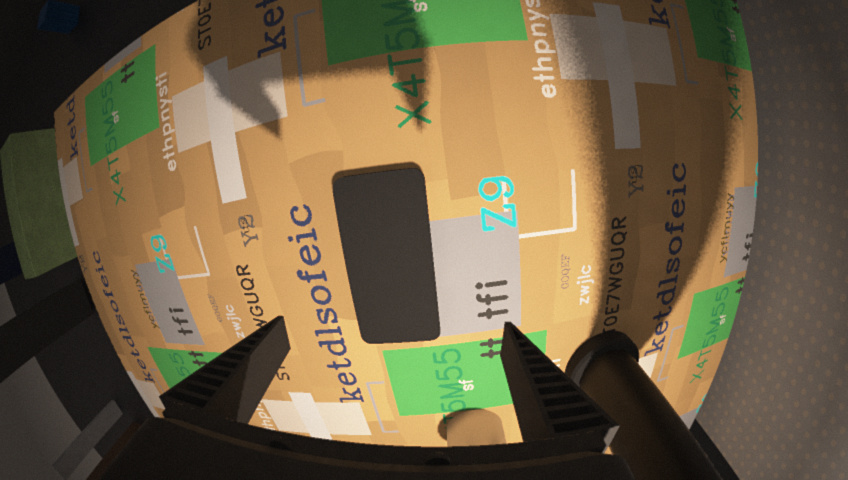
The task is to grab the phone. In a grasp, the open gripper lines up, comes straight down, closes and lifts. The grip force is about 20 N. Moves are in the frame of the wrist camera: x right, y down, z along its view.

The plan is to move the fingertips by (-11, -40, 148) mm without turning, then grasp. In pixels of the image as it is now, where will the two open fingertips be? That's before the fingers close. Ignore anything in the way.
(345, 237) and (446, 238)

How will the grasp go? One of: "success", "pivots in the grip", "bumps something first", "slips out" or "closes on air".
bumps something first

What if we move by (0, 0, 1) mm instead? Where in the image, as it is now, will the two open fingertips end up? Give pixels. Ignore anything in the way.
(288, 332) and (501, 338)

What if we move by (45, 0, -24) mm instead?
(391, 360) and (634, 346)

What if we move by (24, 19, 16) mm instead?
(353, 365) and (541, 364)

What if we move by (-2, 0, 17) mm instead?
(298, 322) and (489, 328)
